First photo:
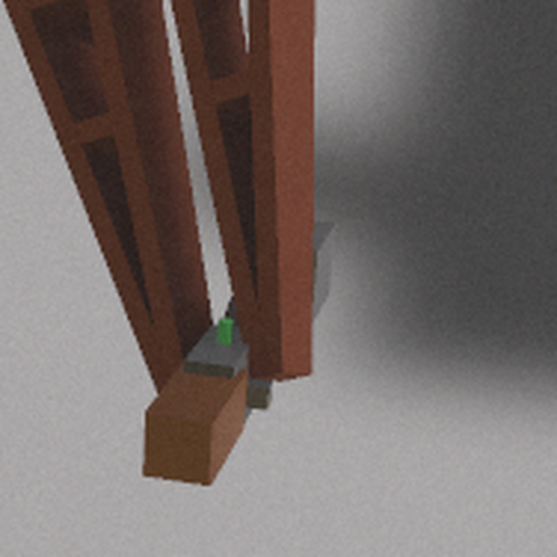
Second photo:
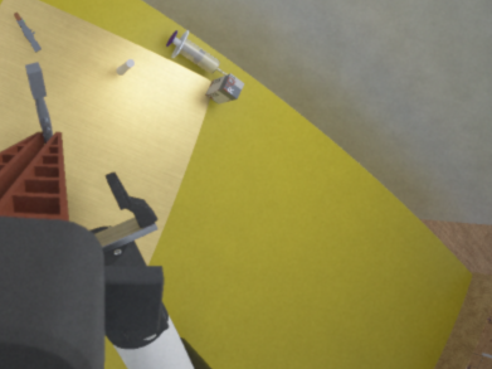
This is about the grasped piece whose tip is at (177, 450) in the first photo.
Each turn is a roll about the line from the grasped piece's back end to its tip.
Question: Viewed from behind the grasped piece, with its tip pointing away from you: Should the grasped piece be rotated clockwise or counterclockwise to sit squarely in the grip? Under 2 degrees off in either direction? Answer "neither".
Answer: Clockwise

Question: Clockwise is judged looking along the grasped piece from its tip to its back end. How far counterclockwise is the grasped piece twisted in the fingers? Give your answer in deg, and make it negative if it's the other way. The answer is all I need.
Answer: -22

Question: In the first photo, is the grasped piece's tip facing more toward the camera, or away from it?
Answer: Toward

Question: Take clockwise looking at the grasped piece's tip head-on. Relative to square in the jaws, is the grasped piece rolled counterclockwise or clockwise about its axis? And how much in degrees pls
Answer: Clockwise, 22 degrees

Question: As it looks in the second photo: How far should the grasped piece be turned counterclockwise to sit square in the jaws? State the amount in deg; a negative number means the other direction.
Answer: -22
